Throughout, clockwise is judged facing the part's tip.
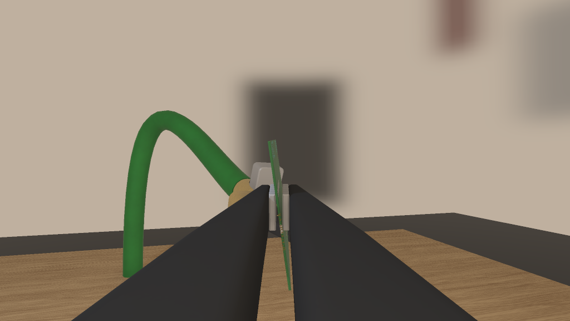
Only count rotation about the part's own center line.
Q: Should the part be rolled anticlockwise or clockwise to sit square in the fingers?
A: Anticlockwise
